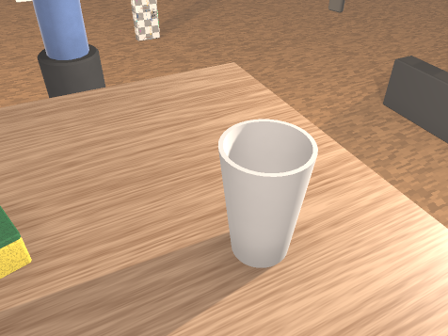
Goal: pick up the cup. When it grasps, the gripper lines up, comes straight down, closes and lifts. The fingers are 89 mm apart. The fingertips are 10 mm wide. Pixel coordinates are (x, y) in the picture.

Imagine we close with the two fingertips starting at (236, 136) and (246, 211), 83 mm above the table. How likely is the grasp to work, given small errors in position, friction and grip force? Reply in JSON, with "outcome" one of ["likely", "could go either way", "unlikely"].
{"outcome": "could go either way"}
